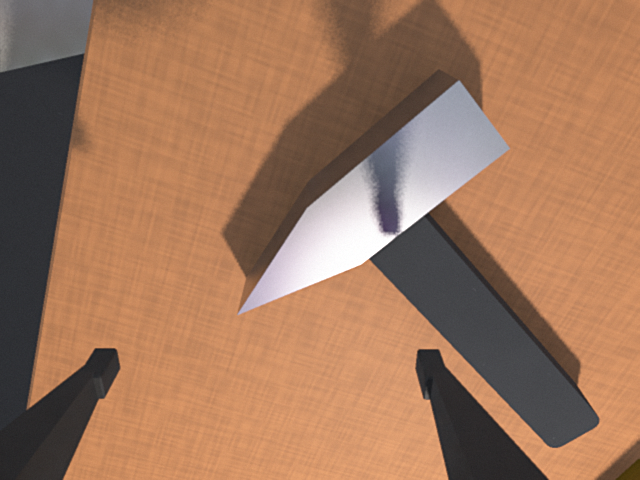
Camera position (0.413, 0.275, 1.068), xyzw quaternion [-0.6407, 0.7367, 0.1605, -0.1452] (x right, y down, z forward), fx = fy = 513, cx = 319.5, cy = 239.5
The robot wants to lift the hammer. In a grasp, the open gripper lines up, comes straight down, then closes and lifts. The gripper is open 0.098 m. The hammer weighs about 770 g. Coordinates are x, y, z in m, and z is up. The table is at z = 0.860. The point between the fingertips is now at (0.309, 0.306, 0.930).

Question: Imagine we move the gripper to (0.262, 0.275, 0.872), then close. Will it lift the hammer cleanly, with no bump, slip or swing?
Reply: No.

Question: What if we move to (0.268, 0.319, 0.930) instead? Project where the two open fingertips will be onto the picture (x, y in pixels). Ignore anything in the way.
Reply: (116, 452) and (385, 452)

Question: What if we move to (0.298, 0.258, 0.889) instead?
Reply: (276, 301) and (517, 302)

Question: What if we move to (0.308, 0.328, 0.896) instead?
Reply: (93, 312) and (343, 313)

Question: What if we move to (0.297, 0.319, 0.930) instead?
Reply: (91, 389) and (378, 389)
